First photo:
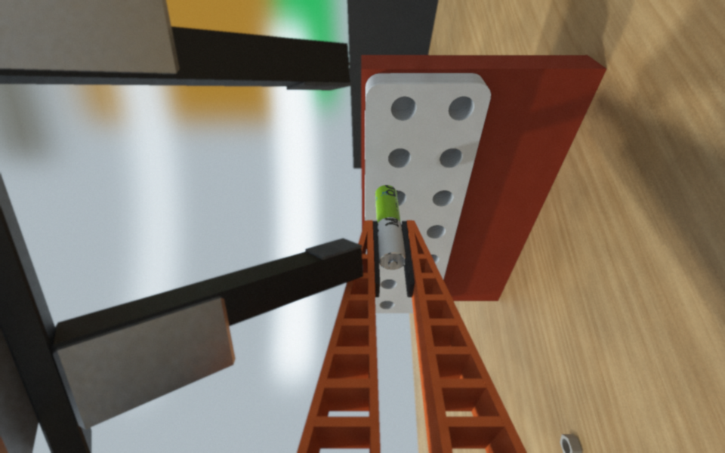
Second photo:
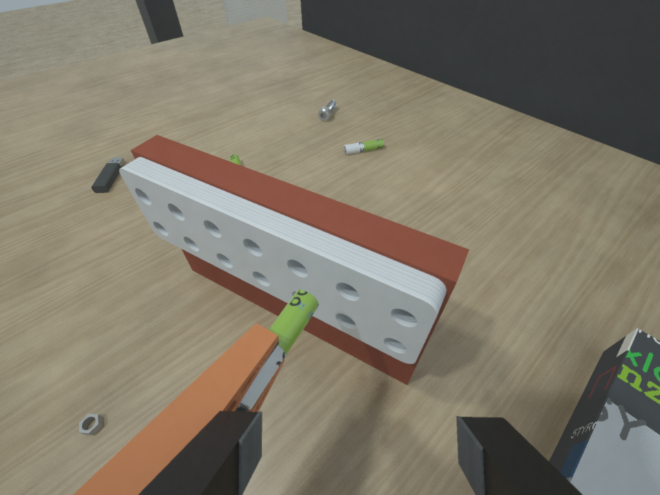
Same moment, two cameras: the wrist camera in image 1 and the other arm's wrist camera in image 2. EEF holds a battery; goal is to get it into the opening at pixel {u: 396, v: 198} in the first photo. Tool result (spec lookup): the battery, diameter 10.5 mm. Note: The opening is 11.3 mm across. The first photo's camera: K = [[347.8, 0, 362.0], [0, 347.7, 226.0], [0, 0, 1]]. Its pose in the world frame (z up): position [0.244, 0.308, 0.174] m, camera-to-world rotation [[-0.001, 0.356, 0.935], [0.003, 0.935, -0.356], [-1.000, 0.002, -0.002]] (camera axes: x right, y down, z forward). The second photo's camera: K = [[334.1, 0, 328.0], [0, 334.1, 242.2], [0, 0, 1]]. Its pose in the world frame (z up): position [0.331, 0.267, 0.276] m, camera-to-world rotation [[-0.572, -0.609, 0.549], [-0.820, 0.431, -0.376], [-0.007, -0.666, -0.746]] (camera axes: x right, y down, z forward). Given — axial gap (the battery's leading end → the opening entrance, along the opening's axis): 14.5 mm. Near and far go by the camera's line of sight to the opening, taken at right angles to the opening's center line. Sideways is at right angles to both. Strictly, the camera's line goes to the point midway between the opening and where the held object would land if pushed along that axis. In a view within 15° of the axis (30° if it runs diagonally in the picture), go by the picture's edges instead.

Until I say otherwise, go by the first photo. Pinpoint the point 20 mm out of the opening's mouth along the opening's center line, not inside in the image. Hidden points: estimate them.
(398, 223)
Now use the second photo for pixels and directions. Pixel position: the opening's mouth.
(297, 268)
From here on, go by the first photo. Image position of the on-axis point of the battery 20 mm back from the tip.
(388, 220)
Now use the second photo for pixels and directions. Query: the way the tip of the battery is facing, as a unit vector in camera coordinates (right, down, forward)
[0.49, -0.66, 0.57]
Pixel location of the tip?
(308, 298)
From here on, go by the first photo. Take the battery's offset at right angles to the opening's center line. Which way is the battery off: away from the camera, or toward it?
toward
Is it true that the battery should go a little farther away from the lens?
Yes
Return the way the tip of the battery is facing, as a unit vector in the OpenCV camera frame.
[-0.01, -0.68, 0.73]
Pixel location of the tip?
(385, 193)
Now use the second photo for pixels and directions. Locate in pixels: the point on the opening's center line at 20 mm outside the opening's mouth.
(271, 301)
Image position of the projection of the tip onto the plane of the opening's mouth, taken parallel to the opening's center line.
(326, 272)
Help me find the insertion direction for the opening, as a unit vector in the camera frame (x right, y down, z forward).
[0.49, -0.65, 0.58]
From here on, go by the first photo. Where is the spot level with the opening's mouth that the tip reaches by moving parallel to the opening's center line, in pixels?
(384, 175)
